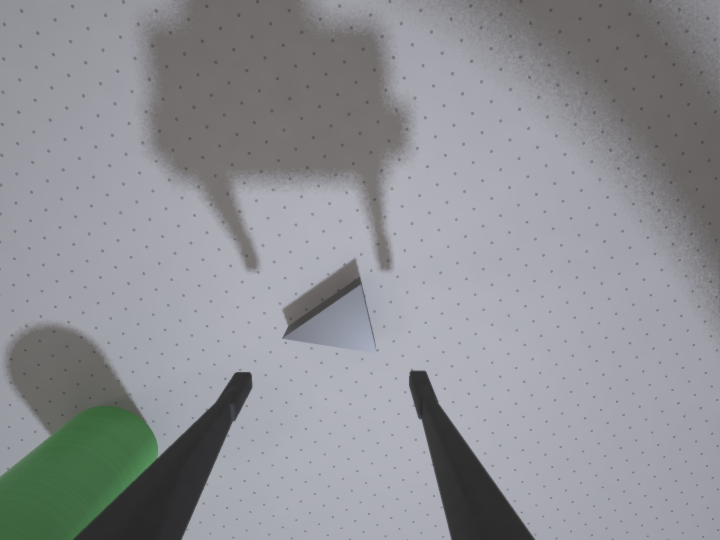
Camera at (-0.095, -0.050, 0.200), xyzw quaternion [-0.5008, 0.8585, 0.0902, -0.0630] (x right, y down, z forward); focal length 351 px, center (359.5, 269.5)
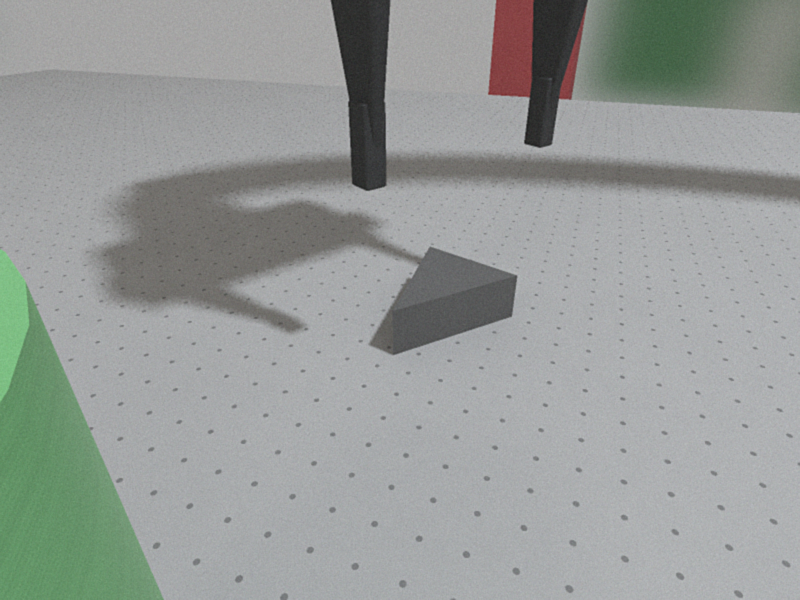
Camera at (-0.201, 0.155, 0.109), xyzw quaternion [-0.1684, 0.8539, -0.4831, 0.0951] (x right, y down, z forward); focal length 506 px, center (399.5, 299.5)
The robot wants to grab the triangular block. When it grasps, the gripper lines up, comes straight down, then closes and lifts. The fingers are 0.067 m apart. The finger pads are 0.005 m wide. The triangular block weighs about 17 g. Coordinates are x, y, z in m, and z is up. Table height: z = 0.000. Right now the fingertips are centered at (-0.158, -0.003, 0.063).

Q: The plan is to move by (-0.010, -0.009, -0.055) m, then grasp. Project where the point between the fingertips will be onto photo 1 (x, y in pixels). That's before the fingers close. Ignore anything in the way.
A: (358, 337)

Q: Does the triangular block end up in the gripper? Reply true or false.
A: false
